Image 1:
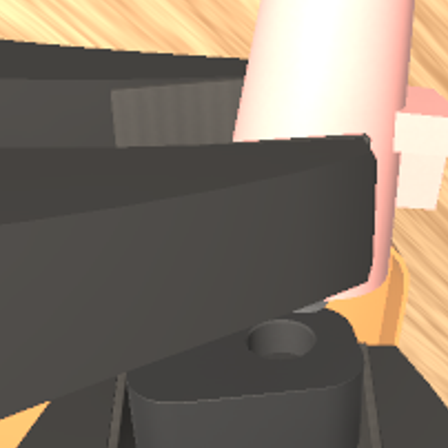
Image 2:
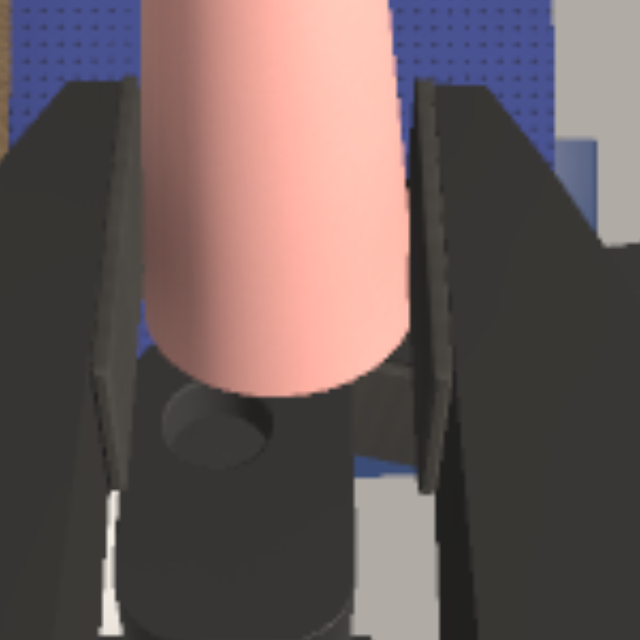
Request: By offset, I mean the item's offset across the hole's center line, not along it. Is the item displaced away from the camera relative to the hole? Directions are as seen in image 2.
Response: Yes

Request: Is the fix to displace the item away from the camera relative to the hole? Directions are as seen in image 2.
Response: No

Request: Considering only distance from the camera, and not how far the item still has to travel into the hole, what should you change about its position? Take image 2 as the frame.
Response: Move it closer to the camera

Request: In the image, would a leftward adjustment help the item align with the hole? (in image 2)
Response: Yes

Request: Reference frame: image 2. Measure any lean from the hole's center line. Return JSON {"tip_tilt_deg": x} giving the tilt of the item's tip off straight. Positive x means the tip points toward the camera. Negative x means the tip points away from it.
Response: {"tip_tilt_deg": 9}

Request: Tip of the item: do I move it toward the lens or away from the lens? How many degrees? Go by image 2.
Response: Away from the lens, 9°

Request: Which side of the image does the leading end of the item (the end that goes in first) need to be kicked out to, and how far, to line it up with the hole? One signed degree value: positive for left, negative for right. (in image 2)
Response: 2°

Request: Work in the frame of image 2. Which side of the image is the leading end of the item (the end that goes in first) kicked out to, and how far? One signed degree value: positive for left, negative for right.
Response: -2°

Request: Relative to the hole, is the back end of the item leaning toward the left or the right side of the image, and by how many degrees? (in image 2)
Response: Toward the left side, 2 degrees
